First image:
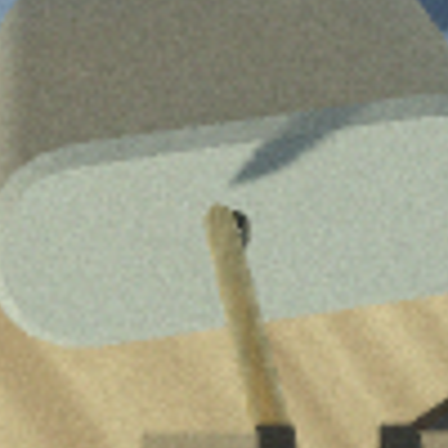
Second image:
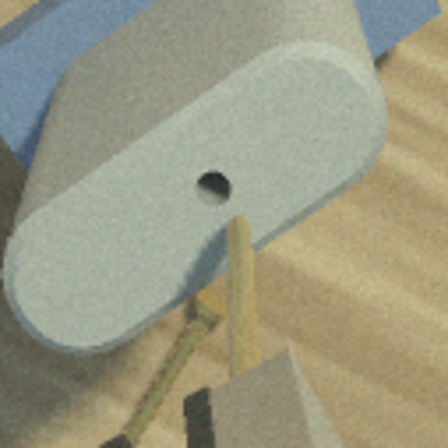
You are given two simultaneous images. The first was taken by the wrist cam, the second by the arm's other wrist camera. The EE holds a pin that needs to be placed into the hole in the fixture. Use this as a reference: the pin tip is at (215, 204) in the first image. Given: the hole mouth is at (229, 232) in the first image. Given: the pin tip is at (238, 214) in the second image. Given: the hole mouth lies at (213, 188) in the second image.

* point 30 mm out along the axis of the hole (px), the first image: (283, 437)
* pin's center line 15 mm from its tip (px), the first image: (237, 293)
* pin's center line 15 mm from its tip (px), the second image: (241, 291)
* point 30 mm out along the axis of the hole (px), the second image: (213, 355)
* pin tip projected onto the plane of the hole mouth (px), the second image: (238, 207)
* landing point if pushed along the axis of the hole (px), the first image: (213, 196)

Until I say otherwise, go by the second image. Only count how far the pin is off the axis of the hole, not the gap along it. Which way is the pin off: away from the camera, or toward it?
away

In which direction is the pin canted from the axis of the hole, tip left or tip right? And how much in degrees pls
0°

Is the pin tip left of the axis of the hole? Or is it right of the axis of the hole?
right
